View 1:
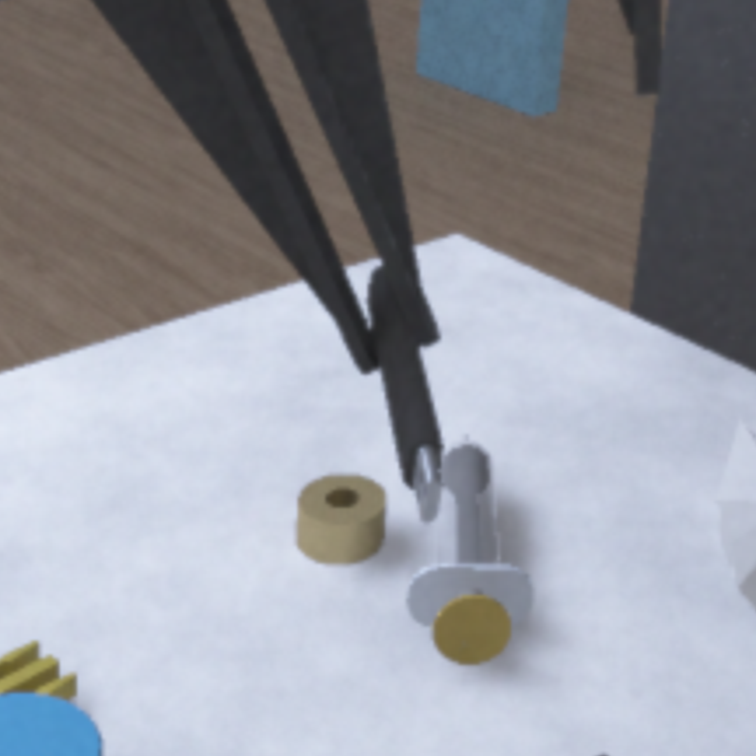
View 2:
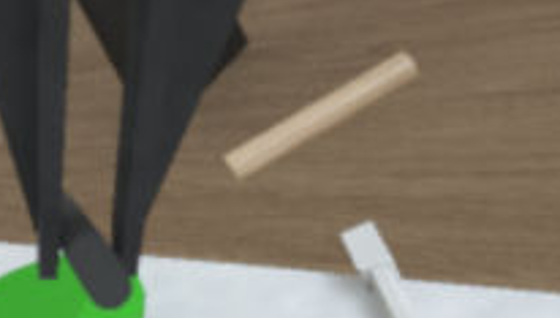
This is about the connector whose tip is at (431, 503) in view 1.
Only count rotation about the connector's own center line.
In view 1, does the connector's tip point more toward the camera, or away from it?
toward
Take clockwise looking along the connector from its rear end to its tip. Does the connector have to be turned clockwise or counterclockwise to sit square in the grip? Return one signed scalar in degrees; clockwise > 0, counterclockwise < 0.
30
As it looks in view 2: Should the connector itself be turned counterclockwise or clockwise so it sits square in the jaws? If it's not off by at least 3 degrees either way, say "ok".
clockwise
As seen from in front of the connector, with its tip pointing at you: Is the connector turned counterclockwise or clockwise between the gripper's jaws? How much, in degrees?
clockwise, 30 degrees
